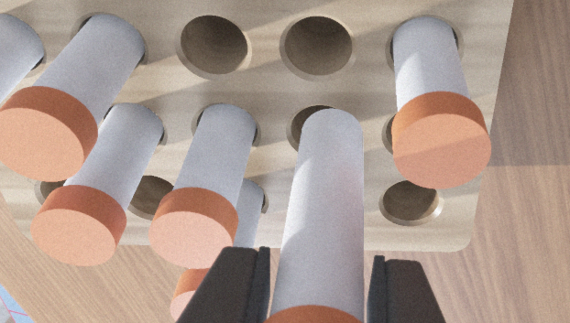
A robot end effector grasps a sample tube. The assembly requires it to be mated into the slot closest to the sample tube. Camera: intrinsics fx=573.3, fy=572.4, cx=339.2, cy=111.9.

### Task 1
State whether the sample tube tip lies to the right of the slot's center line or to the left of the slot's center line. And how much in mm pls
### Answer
right, 2.3 mm
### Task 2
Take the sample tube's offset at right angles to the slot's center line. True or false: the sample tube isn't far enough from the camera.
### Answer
True
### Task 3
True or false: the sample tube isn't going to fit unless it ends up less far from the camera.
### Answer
False
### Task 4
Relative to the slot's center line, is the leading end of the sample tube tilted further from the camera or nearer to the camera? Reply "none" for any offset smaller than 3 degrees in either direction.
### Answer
further
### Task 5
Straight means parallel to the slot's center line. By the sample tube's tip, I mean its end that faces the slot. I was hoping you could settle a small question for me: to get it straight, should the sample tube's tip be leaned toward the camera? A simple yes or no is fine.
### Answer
Yes
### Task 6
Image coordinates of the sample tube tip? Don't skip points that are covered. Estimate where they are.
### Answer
(332, 132)
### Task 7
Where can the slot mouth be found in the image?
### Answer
(321, 133)
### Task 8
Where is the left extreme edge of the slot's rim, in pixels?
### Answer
(290, 130)
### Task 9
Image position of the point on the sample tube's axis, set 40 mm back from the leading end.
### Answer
(319, 283)
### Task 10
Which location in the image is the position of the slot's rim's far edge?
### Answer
(319, 156)
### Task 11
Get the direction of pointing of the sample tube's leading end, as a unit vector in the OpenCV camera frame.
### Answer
[0.03, -0.49, 0.87]
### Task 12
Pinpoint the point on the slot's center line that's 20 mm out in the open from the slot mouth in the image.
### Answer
(314, 197)
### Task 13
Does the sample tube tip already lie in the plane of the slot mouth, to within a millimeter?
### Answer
no
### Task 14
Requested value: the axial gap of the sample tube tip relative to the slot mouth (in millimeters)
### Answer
8.3 mm
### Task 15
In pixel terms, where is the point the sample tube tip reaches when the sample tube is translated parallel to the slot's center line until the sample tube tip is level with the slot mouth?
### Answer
(334, 108)
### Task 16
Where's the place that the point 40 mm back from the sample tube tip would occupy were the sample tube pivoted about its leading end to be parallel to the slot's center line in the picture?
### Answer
(319, 303)
